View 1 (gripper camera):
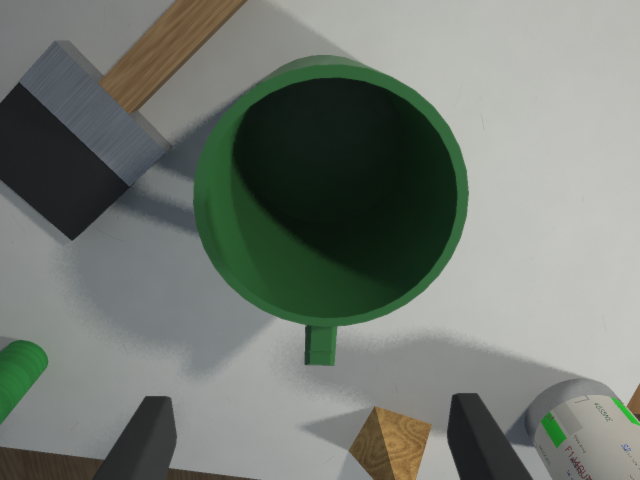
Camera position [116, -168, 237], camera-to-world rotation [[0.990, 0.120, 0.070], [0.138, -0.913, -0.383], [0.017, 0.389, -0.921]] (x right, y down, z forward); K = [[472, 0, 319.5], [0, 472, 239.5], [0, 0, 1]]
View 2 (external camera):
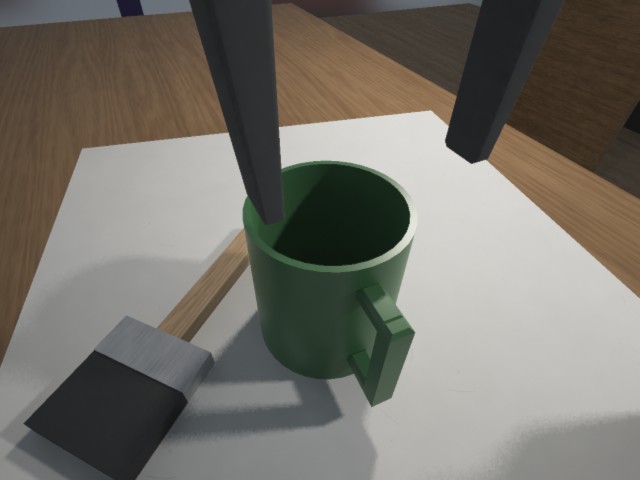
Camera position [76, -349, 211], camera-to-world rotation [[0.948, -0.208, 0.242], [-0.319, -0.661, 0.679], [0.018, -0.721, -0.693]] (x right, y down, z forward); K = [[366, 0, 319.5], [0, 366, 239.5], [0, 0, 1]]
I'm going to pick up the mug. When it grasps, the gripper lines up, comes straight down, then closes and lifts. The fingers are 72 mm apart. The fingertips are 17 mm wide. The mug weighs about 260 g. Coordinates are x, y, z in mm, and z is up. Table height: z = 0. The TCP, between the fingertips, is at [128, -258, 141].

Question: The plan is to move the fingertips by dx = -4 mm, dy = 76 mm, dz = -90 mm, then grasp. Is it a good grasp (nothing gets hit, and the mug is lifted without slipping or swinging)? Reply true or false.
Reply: false

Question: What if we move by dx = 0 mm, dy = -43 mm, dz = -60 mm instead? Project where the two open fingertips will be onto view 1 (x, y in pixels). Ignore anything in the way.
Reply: [210, 392] and [385, 390]

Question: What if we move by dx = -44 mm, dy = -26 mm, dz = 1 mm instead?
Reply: [9, 477] and [273, 474]
